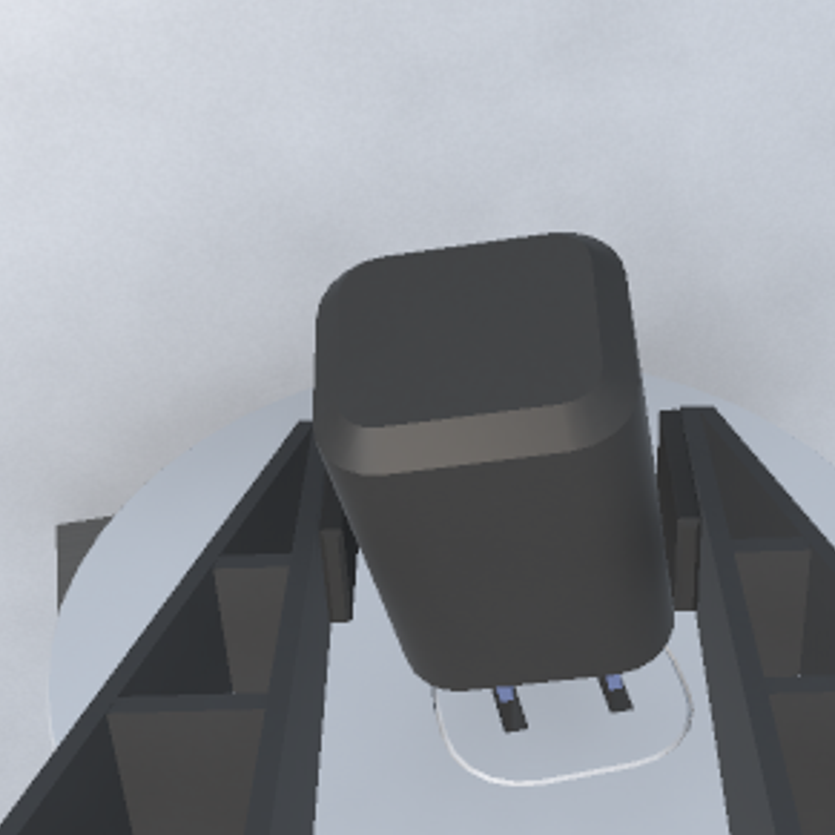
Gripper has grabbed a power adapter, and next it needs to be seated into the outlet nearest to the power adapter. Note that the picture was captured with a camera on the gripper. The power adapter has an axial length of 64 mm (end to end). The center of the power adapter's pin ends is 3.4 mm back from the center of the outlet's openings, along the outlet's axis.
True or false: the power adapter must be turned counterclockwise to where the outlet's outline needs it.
True
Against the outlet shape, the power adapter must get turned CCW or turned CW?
CCW
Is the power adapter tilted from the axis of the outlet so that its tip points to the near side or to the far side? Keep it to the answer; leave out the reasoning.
Far side
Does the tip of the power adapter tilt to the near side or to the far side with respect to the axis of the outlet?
Far side
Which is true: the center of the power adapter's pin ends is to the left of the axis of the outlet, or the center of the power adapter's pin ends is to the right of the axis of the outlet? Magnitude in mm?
0.2 mm left
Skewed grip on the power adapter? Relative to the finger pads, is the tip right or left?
Right
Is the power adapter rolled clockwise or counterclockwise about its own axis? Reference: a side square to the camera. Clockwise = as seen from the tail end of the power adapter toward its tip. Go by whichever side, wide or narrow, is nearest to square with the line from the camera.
Clockwise
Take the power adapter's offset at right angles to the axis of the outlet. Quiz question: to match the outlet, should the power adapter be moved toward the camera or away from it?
Toward it
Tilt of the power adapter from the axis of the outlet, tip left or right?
Right
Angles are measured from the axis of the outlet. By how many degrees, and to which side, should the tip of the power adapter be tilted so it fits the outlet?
7° to the left
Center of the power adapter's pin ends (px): (560, 672)
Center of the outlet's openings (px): (561, 697)
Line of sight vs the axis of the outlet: 43°
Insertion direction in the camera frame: [0.03, 0.81, 0.58]
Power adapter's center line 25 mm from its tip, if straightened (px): (560, 511)
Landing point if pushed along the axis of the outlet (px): (560, 692)
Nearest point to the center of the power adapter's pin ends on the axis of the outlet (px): (561, 677)
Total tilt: 17°
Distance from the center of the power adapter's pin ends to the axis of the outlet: 0.8 mm
